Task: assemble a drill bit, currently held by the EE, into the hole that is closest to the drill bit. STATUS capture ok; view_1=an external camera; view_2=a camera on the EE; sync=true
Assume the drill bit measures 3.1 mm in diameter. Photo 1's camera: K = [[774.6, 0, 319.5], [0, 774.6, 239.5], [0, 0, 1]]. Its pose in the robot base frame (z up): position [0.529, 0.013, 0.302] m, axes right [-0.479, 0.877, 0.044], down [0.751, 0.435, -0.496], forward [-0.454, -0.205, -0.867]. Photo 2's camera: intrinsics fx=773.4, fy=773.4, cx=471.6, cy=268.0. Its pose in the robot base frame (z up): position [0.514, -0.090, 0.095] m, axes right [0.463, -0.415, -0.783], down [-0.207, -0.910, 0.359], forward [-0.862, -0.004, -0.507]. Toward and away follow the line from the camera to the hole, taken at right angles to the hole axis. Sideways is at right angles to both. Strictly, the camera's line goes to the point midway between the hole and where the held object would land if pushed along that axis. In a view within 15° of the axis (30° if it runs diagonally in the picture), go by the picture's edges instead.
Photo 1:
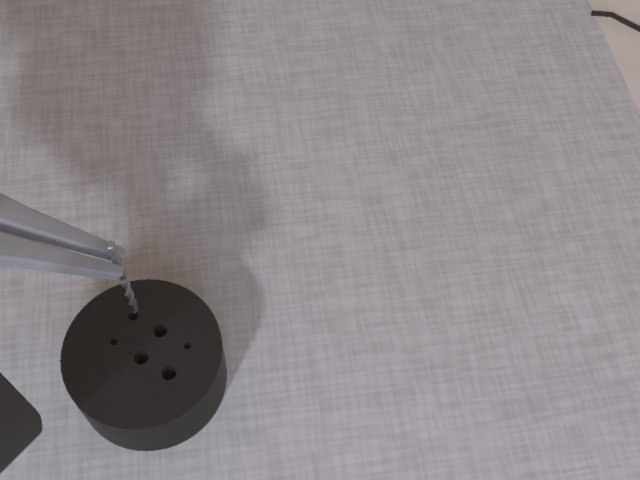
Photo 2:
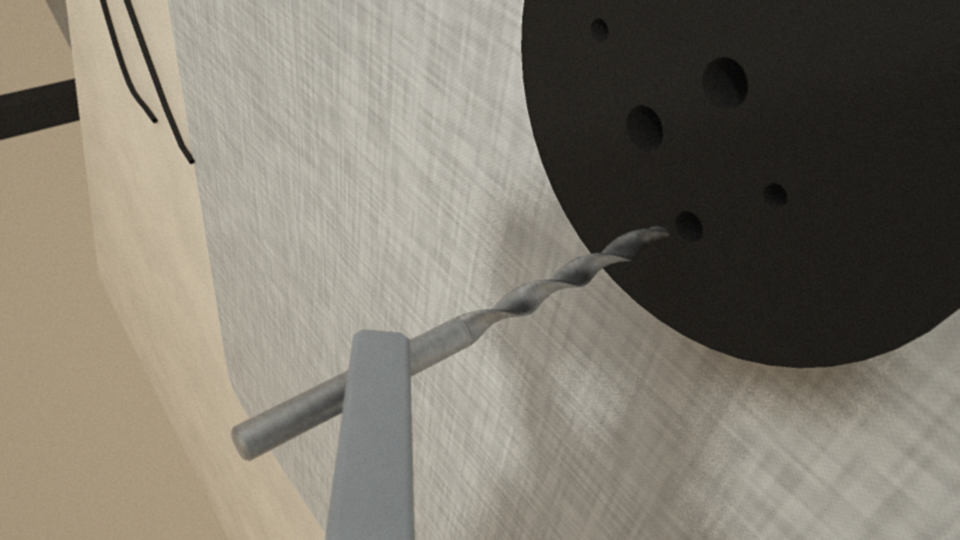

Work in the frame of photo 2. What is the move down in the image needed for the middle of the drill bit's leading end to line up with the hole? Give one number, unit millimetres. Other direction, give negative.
1
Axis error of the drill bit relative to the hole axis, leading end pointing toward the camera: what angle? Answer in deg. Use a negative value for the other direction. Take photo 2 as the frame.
0.0
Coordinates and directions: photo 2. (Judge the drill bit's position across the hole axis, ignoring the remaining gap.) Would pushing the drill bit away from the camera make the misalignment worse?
Yes
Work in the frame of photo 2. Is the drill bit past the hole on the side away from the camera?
Yes
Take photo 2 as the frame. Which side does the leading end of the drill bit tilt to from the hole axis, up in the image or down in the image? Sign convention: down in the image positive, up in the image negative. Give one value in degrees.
0.0
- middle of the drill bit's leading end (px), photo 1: [135, 310]
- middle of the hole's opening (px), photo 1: [133, 315]
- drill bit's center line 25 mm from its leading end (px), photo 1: [124, 280]
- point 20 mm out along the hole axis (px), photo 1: [123, 292]
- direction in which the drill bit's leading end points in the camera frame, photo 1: [-0.04, 0.50, 0.87]
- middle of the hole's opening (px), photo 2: [688, 226]
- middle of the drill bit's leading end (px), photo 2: [658, 232]
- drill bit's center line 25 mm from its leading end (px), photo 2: [487, 319]
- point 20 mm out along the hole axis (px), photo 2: [561, 292]
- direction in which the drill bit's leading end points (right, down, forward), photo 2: [0.78, -0.36, 0.51]
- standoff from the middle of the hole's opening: 3 mm
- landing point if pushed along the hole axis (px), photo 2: [677, 222]
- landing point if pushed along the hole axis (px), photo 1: [137, 314]
